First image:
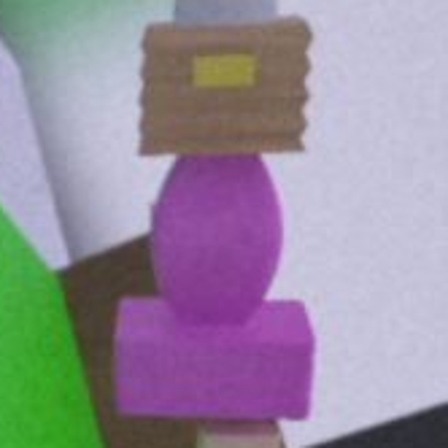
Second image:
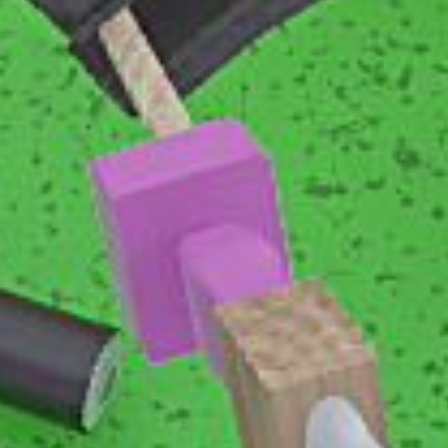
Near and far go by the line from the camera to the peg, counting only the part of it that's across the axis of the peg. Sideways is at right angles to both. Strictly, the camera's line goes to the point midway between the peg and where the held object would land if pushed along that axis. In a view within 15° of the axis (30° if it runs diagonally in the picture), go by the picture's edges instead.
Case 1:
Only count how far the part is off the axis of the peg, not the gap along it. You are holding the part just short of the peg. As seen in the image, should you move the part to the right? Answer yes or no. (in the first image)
Yes
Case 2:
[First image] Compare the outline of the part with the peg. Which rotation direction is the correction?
Counterclockwise
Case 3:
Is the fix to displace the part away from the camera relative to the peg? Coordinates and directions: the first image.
No
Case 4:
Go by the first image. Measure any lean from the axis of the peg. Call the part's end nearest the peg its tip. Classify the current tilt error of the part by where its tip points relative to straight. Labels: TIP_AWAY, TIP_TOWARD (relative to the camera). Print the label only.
TIP_AWAY
